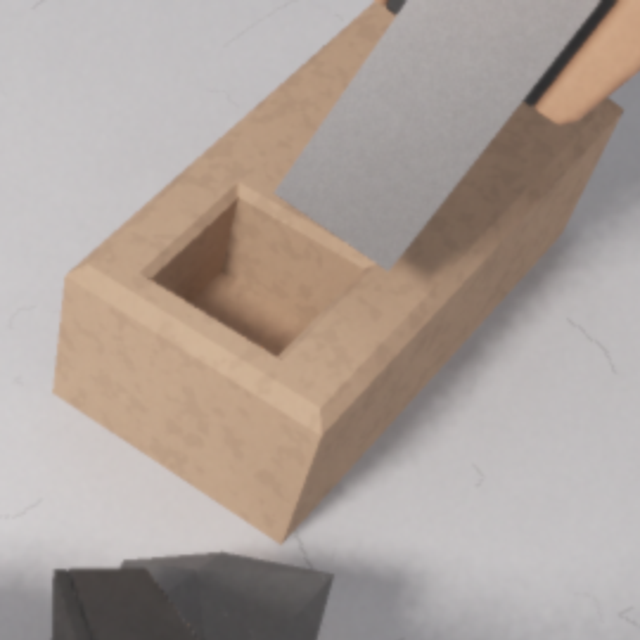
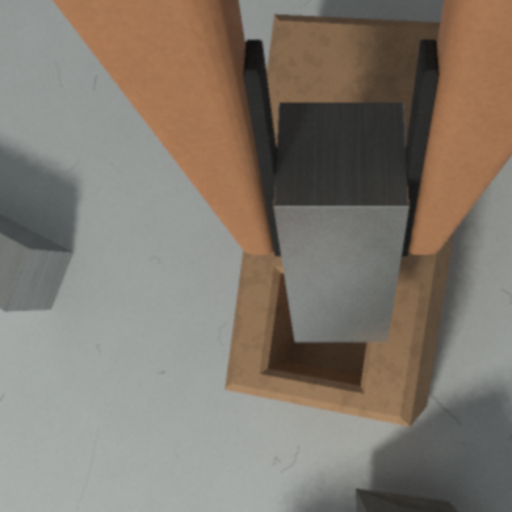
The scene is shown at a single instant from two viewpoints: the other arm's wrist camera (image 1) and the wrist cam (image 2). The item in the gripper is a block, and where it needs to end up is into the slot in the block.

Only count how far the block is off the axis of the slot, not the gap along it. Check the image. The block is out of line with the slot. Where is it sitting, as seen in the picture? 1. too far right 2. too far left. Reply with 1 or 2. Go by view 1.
1

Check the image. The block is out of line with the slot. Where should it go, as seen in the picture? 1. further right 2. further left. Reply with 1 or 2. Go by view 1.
2

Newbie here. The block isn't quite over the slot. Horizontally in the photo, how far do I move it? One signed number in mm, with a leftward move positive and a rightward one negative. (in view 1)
+8.2 mm

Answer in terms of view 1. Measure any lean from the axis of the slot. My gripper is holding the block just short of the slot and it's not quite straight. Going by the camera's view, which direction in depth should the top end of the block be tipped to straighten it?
Toward the camera

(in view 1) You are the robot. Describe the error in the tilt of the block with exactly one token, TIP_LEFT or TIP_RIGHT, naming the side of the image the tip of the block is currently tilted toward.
TIP_LEFT

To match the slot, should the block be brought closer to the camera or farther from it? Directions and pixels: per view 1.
Closer
